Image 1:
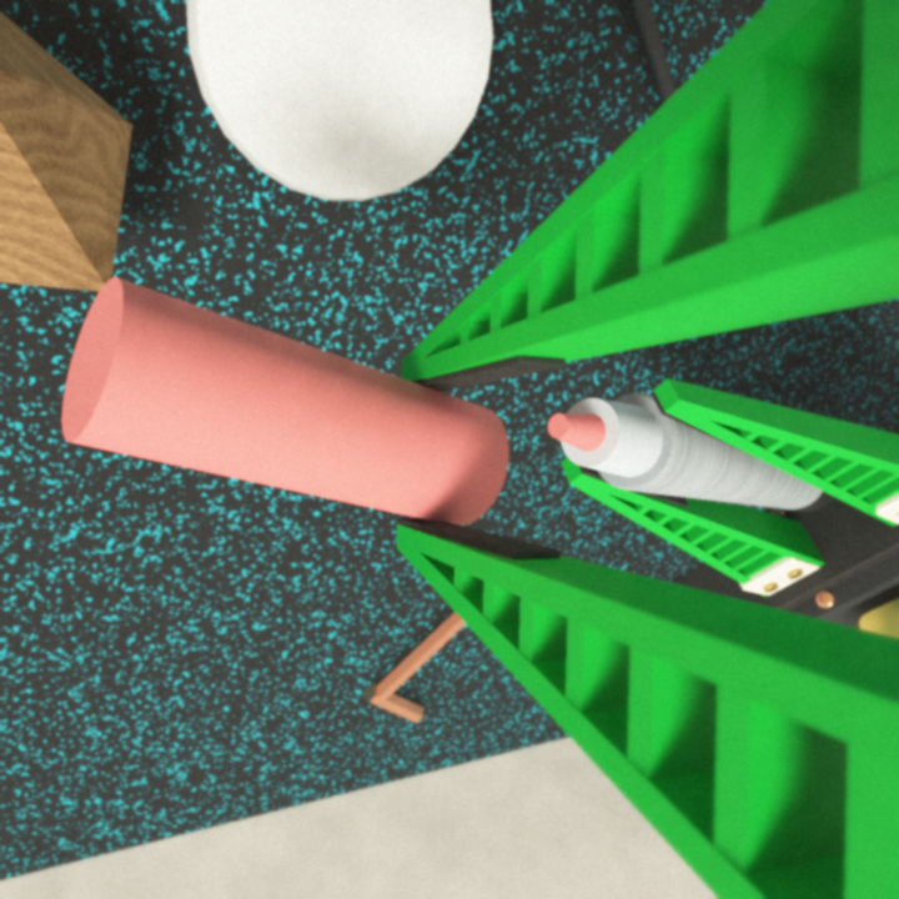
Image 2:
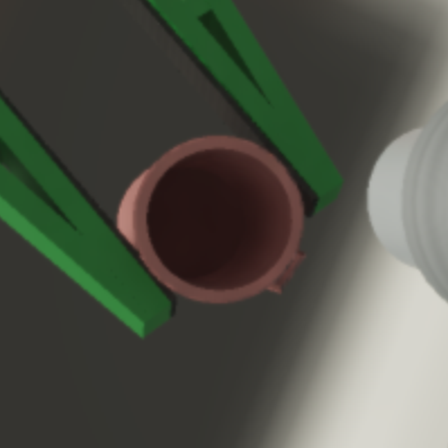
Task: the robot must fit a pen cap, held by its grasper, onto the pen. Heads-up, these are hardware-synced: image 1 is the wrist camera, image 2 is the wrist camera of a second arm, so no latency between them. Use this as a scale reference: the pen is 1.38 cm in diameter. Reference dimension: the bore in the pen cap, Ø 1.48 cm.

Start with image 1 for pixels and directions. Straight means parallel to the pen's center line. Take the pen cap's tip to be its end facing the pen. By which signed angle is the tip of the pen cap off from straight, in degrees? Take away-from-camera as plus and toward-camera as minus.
-8°
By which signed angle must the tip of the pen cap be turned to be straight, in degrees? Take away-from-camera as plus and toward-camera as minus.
+8°
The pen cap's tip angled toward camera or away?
toward
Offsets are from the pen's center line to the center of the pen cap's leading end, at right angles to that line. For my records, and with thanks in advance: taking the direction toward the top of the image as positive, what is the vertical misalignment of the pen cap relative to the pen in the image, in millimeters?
-8.5 mm
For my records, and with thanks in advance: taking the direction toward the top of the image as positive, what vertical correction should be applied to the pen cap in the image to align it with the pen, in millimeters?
+8.5 mm
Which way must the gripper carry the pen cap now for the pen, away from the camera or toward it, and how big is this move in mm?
Away from the camera, 3.7 mm.
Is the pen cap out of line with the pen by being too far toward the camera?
Yes
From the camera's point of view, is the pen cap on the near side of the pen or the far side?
The near side.
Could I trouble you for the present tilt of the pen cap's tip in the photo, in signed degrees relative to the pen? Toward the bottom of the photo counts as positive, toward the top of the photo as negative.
+6°
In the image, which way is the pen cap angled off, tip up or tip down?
Tip down
